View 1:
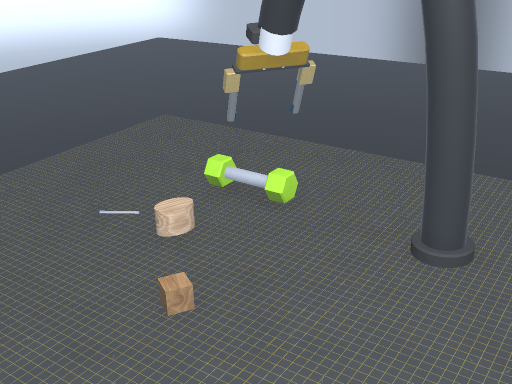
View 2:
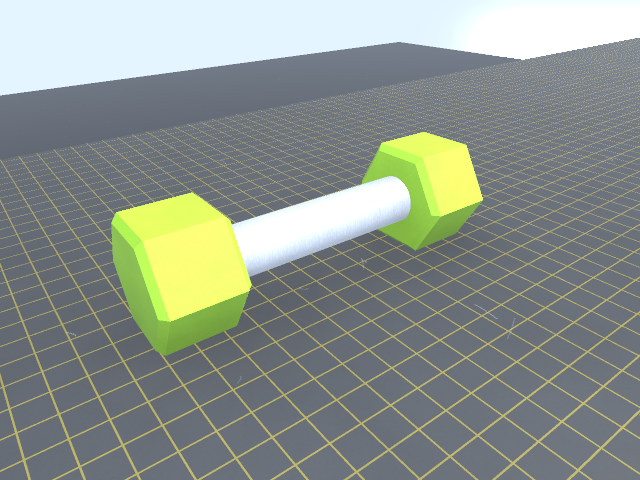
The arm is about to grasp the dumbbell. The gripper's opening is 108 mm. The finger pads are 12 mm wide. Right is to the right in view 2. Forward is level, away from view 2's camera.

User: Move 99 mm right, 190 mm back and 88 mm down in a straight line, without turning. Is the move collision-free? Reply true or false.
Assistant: true
